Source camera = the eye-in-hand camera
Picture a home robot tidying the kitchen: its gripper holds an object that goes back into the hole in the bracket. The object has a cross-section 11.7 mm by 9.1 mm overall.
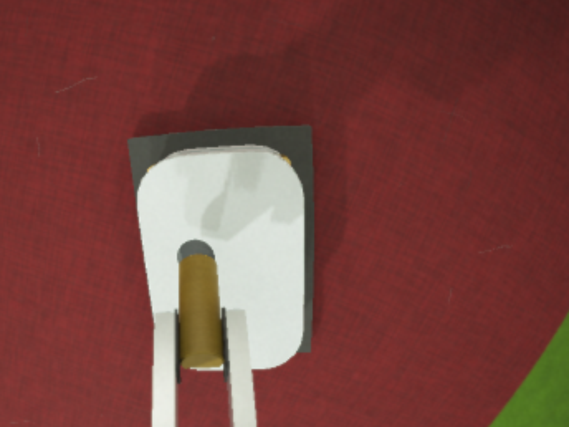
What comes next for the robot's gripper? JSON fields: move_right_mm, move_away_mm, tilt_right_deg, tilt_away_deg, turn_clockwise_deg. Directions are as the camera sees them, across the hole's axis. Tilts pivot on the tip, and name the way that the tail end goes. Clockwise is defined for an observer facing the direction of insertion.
{"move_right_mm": -1.4, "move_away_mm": 1.1, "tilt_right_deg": -16, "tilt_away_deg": -27, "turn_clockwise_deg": -5}
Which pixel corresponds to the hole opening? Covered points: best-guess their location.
(195, 257)
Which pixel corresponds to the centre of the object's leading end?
(197, 265)
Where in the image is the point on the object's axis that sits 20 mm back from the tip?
(200, 322)
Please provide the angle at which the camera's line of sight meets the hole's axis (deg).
22
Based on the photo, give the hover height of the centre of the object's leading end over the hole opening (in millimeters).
8.5
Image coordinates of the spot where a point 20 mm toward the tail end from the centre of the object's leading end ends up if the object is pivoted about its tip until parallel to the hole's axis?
(188, 293)
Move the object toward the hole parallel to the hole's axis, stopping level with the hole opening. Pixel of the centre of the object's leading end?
(200, 255)
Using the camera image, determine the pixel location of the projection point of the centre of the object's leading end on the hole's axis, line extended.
(192, 267)
